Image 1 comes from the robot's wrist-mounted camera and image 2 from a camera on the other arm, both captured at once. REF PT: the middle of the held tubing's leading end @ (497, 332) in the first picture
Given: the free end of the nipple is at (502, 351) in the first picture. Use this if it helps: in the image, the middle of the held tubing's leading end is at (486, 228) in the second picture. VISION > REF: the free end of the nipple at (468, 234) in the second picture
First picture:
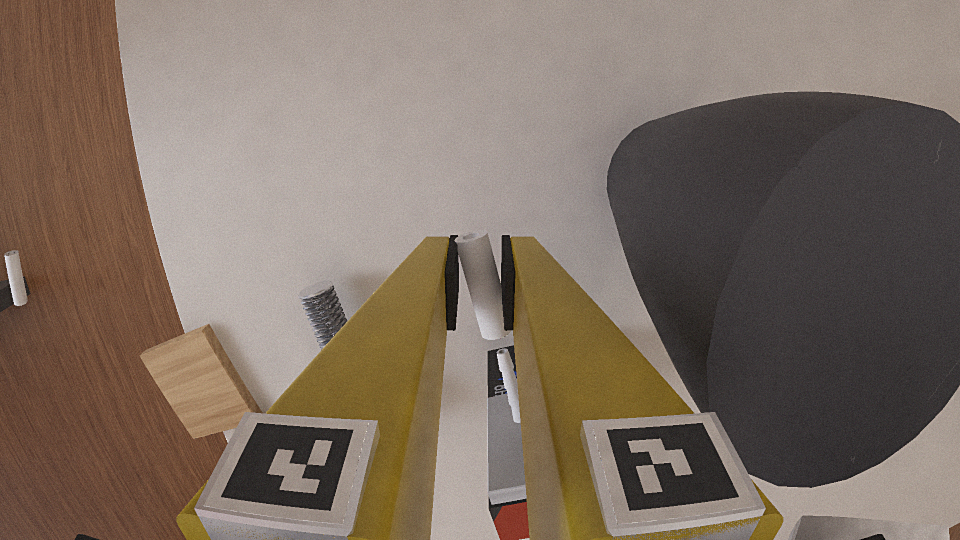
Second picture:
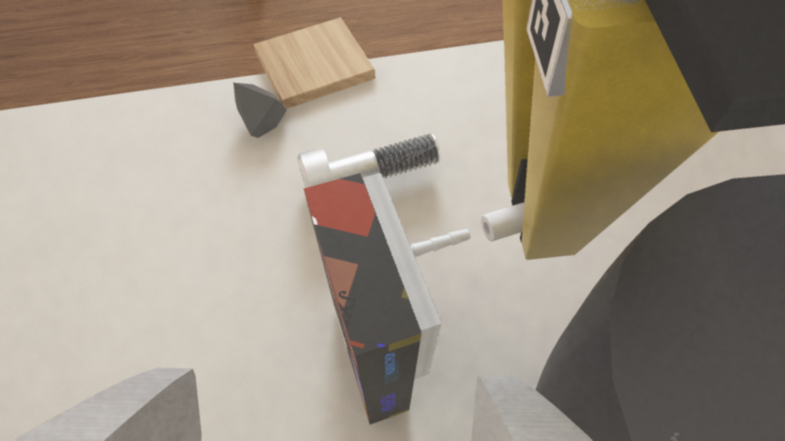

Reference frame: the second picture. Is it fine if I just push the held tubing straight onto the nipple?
Yes. It's lined up and straight, so push it straight on.

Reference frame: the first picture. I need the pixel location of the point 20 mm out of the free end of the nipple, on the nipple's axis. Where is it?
(486, 294)

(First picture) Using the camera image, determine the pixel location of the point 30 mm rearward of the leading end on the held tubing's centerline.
(472, 241)

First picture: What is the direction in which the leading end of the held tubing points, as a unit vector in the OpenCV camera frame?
[0.25, 0.91, 0.33]

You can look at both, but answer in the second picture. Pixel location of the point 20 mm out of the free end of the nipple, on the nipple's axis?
(521, 217)

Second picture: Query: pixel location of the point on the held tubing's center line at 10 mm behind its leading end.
(513, 220)

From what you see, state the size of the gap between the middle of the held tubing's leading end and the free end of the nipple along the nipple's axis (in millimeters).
6.8 mm

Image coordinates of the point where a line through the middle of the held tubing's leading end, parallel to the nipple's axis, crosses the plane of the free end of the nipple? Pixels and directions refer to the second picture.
(468, 234)

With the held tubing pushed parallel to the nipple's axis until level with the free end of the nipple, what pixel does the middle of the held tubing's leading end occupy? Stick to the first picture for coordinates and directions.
(502, 351)
